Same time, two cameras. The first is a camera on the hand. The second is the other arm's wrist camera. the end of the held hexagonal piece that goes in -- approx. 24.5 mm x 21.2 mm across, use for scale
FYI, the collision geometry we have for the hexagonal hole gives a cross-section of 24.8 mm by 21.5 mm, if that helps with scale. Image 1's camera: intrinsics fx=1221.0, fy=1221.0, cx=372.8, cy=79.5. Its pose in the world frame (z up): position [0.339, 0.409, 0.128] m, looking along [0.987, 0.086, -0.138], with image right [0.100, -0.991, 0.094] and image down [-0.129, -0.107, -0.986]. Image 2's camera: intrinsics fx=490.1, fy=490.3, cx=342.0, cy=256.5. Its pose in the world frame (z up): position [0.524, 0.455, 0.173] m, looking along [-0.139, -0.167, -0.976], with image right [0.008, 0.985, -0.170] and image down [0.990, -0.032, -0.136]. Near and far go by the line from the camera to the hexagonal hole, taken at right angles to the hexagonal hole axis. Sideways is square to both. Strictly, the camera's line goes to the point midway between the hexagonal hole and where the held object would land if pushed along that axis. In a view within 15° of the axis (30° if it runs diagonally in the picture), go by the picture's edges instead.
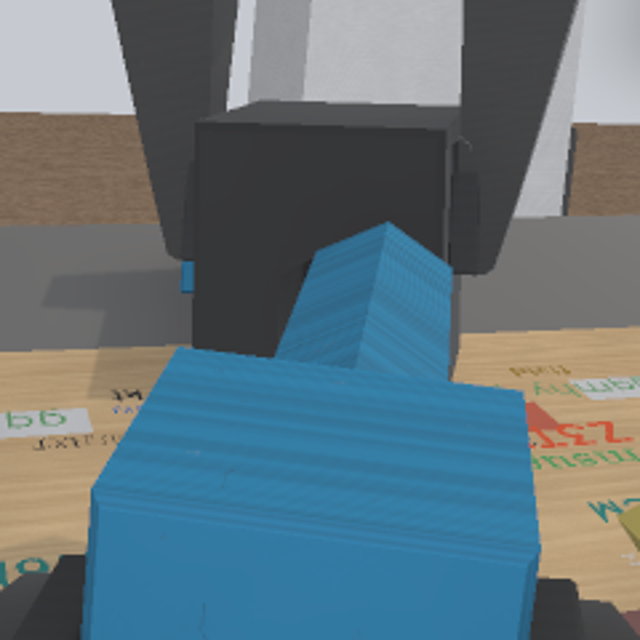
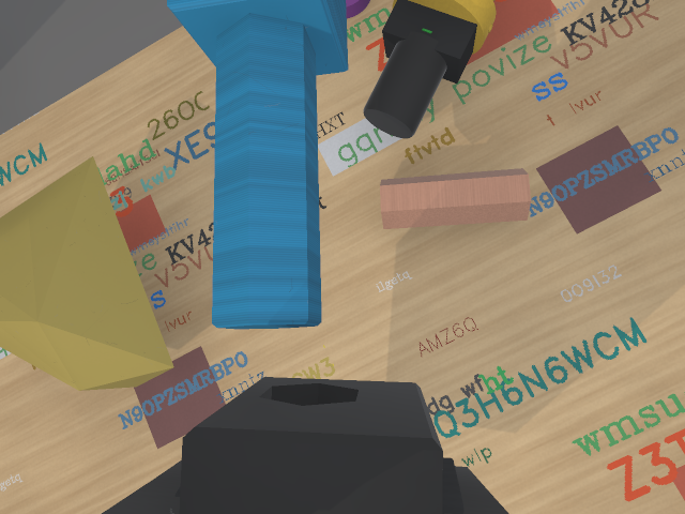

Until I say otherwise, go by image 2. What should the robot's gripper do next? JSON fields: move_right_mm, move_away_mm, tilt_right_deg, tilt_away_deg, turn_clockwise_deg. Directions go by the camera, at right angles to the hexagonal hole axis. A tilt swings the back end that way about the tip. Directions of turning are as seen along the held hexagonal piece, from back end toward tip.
{"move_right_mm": 9.9, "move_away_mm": 5.7, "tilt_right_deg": 2, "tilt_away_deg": -7, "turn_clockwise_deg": -6}
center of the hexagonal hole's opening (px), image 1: (340, 314)
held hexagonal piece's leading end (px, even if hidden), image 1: (380, 294)
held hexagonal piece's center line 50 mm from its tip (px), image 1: (350, 439)
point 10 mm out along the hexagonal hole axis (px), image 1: (331, 329)
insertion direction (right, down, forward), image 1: [0.14, -0.06, 0.99]
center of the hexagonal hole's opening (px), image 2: (311, 393)
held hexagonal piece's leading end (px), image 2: (268, 326)
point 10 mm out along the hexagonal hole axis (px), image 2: (312, 349)
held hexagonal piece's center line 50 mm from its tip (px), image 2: (268, 115)
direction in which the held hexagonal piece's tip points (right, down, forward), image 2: [0.03, 0.98, -0.18]
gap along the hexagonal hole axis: 15.6 mm
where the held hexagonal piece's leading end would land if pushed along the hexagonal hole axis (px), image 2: (266, 398)
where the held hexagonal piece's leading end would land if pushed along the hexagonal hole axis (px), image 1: (392, 273)

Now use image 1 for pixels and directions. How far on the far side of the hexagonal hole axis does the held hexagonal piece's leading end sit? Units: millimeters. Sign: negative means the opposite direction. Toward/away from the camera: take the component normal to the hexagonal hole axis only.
-10.8

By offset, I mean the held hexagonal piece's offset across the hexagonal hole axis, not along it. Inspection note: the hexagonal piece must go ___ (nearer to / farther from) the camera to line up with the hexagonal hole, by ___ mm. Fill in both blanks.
Farther from, 10.8 mm

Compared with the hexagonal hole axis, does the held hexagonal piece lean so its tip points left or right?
left
